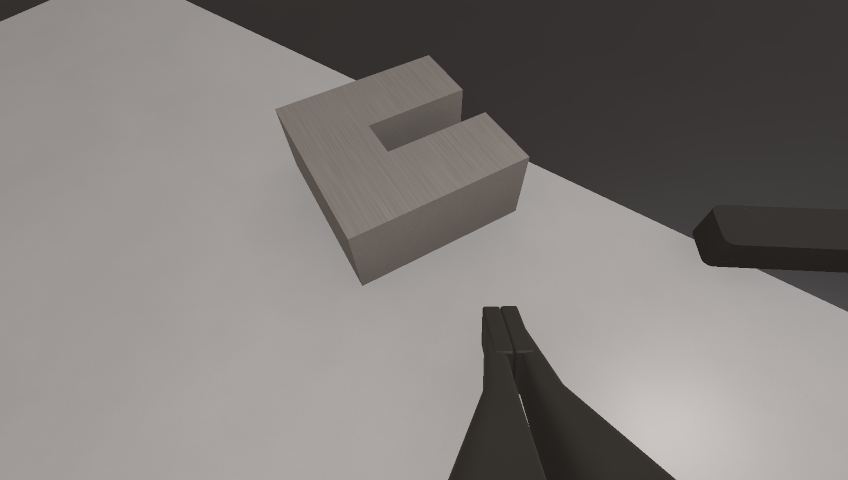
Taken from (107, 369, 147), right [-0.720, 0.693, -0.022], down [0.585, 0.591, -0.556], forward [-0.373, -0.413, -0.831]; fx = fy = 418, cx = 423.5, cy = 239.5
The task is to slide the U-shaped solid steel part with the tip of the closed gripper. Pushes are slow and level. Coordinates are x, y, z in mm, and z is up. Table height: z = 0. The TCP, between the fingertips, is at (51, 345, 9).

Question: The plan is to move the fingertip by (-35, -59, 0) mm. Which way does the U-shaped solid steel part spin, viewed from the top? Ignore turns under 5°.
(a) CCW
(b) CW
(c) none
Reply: a
